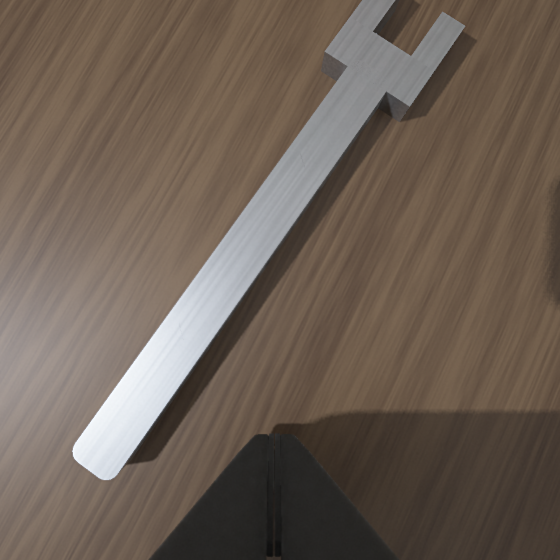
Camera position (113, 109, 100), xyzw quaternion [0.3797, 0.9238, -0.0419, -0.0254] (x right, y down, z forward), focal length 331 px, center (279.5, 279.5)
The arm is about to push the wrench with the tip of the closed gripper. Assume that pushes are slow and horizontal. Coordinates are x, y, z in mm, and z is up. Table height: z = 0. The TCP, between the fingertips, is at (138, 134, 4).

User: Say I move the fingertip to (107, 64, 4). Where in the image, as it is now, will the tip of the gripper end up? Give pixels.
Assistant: (182, 189)

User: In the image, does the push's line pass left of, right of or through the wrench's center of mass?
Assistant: Left of it

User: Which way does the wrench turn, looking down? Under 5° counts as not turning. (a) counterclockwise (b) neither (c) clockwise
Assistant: c

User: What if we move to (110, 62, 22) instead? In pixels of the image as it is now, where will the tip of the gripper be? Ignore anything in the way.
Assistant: (144, 163)
